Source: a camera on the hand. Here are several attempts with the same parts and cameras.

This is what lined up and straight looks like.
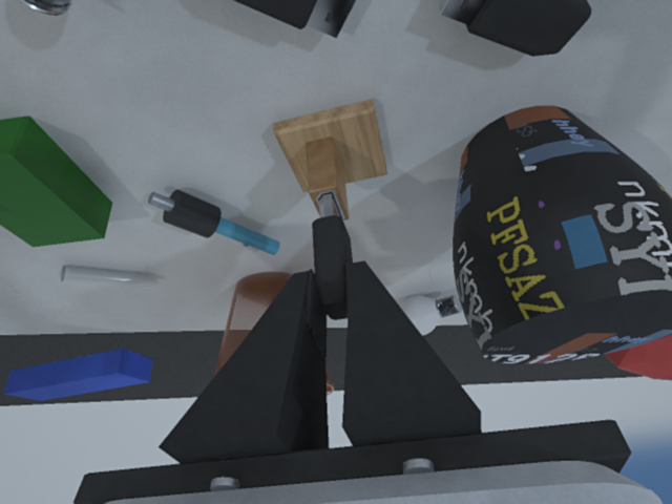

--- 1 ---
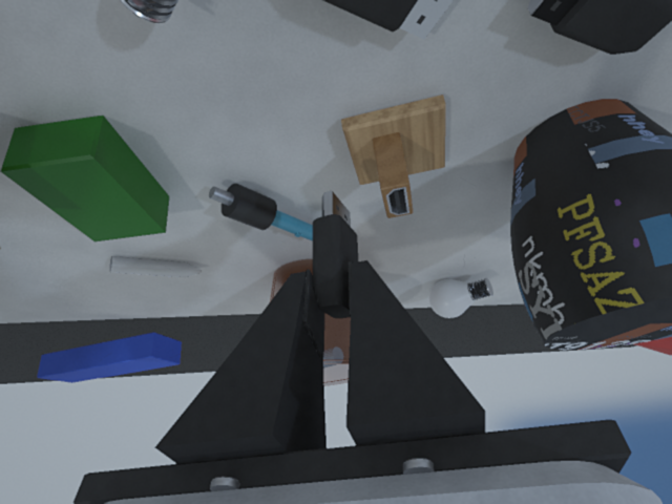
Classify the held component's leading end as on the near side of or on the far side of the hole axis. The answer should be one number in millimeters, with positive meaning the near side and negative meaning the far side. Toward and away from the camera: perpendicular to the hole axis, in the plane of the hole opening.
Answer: 7.1
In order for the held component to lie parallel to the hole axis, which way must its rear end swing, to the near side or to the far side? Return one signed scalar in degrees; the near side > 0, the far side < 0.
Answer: 1
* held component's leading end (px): [334, 202]
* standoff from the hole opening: 1.1 mm

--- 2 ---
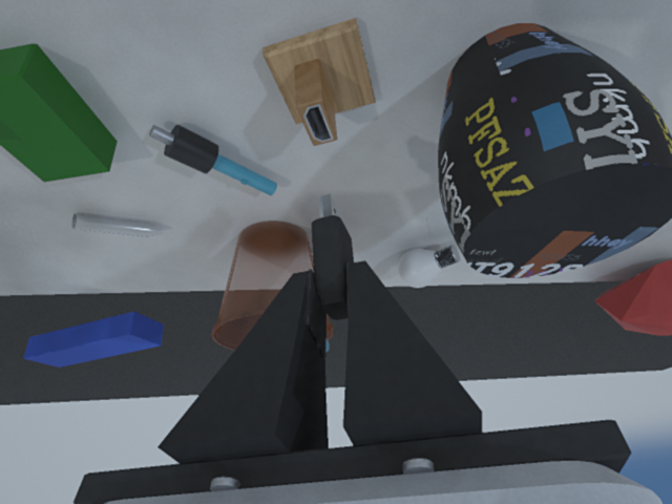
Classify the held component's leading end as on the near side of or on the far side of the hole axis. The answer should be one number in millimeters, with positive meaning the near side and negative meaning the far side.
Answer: -7.9
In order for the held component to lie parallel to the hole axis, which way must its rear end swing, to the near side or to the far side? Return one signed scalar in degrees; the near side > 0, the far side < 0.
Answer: 0
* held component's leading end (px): [330, 207]
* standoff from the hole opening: 28.8 mm

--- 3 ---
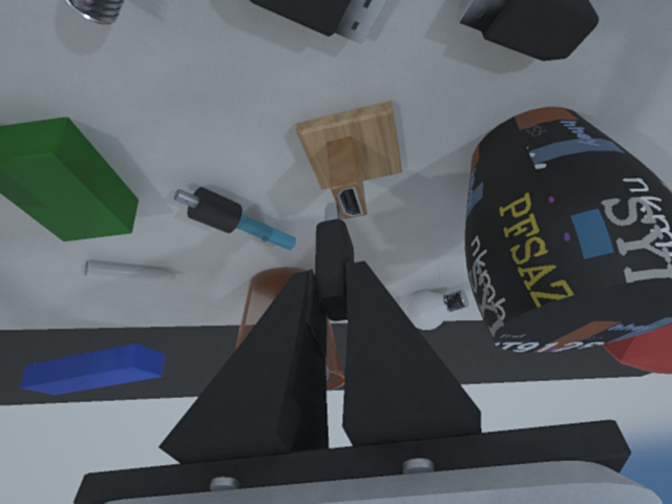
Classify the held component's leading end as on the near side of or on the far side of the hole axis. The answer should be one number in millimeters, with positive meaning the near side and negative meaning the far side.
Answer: 1.0
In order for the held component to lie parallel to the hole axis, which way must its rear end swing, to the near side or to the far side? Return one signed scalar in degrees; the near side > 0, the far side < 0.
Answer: -10
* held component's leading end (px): [335, 217]
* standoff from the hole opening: 6.0 mm

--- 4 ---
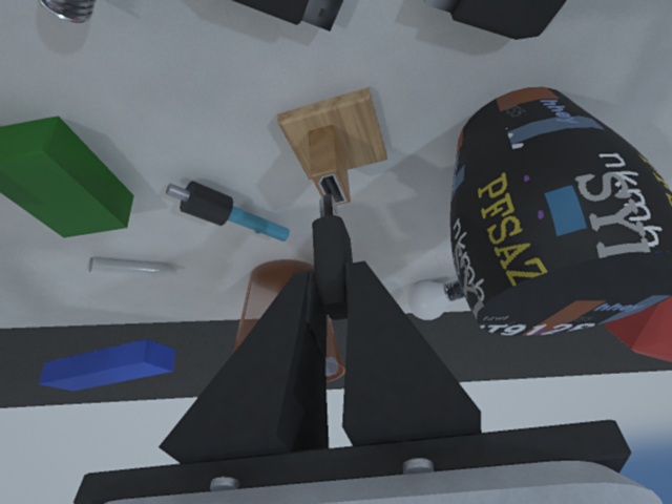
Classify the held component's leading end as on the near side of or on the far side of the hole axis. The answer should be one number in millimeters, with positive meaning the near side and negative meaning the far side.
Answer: 5.1
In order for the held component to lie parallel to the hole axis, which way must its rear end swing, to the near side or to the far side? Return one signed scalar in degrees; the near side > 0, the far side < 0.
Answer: 0
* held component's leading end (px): [329, 207]
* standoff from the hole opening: 10.9 mm

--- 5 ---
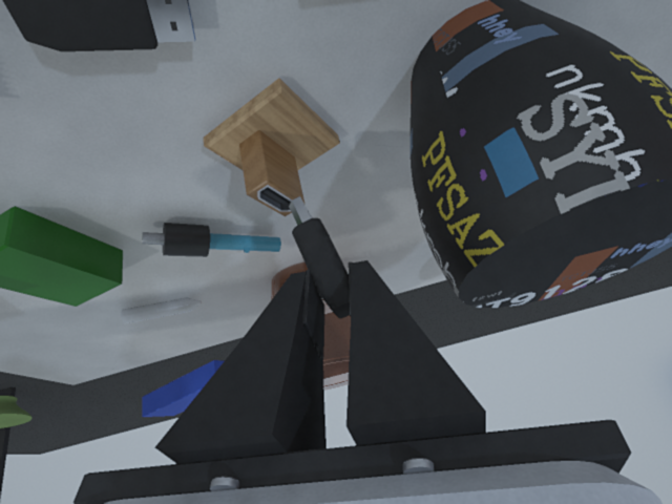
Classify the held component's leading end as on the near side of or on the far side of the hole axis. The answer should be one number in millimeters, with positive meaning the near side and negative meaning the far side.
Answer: -0.8
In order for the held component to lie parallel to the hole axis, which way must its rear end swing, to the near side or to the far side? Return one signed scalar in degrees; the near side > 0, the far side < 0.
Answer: 3
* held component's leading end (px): [299, 209]
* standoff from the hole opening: 4.5 mm

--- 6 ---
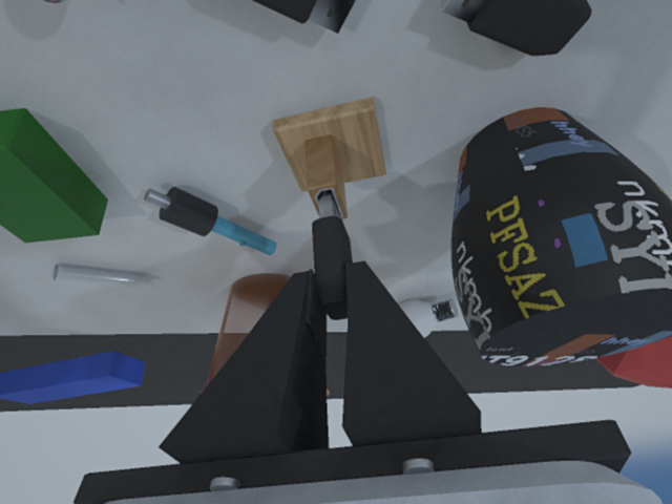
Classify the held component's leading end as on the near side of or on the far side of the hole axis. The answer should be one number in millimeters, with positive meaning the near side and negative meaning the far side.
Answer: -1.6
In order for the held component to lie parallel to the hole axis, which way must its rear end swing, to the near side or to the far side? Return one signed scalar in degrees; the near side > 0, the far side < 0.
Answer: 0
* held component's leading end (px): [329, 208]
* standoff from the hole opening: 0.2 mm

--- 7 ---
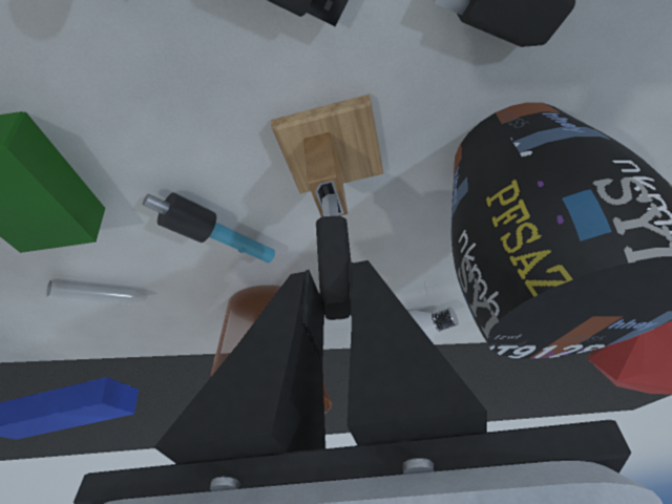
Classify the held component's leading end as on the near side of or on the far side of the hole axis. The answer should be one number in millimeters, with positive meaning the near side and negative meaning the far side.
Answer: -1.6
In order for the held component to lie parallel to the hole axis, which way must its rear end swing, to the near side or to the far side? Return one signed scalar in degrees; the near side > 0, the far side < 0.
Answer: 5
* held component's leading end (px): [329, 207]
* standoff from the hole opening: 1.8 mm
